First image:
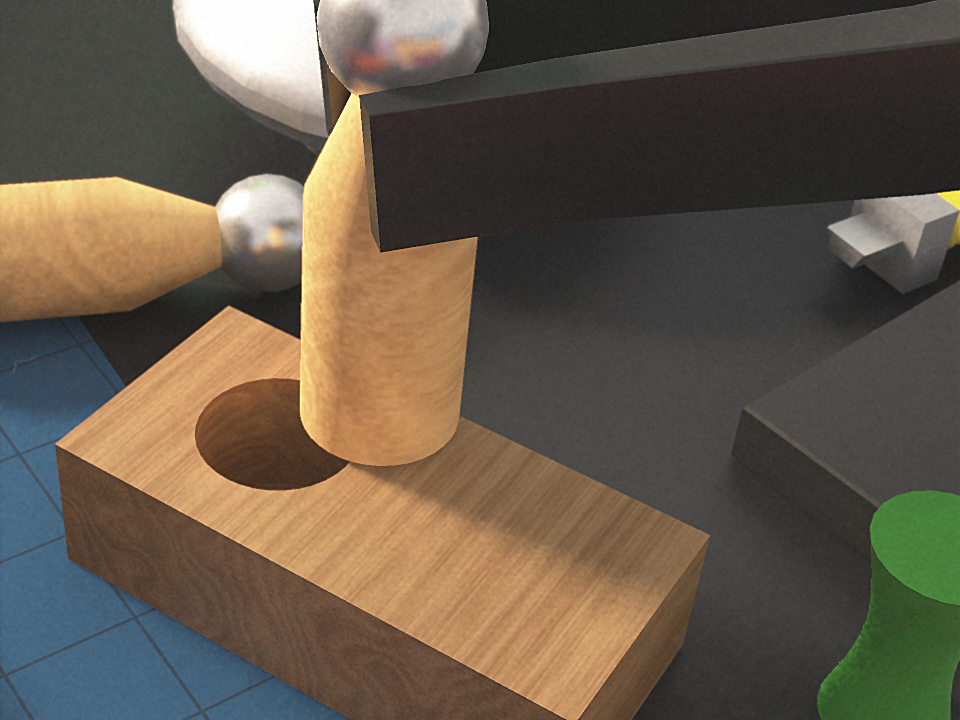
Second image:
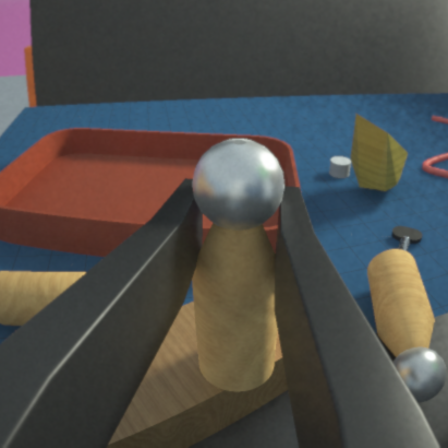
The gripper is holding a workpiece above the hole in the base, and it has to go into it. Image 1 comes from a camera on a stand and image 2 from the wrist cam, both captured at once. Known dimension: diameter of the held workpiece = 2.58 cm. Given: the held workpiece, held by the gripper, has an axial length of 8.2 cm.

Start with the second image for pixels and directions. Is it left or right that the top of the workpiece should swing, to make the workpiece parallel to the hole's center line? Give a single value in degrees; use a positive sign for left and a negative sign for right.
0

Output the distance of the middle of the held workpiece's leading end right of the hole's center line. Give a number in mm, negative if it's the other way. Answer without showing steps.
-0.5

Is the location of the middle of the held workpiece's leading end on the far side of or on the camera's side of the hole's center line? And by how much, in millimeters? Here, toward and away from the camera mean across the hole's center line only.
Camera's side, 16.9 mm

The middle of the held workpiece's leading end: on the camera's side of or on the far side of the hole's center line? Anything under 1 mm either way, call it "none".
Camera's side
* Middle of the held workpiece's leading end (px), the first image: [379, 412]
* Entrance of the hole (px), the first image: [278, 432]
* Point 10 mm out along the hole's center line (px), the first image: [278, 385]
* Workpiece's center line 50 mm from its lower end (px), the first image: [395, 152]
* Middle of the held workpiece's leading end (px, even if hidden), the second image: [236, 363]
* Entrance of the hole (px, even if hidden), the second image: [237, 329]
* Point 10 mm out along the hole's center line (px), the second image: [238, 310]
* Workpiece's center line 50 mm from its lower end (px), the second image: [237, 250]
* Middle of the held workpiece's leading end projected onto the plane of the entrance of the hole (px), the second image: [236, 363]
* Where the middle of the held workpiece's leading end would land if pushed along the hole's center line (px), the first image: [379, 413]
